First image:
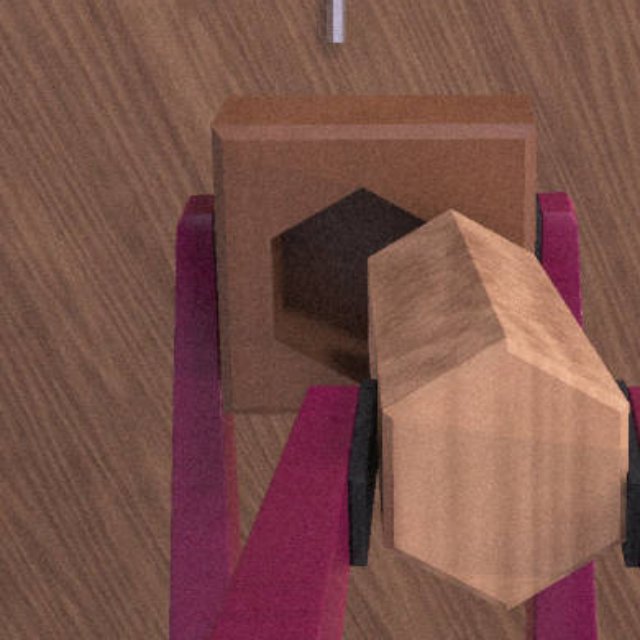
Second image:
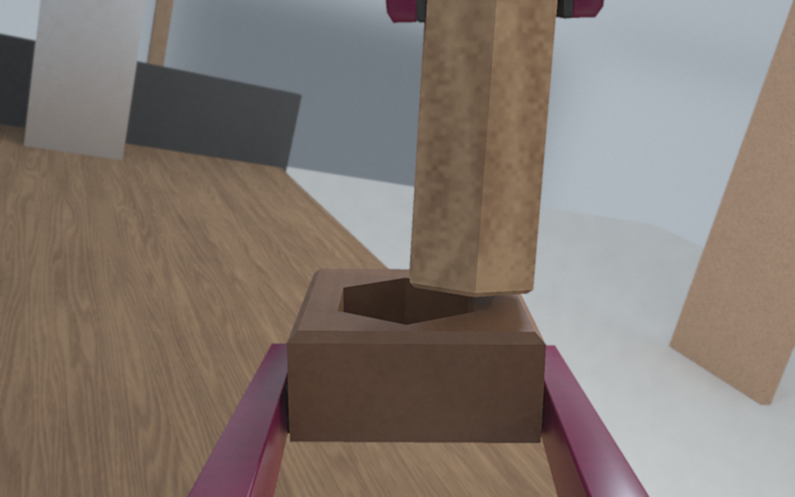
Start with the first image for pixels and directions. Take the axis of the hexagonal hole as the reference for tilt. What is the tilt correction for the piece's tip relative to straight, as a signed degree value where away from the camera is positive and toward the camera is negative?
-7°
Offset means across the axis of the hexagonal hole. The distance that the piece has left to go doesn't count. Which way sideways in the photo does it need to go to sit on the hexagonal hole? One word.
left
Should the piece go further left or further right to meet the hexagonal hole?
left
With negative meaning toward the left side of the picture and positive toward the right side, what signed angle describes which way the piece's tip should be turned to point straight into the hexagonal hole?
+3°
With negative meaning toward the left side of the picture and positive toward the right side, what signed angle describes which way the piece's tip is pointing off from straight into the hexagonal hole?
-3°
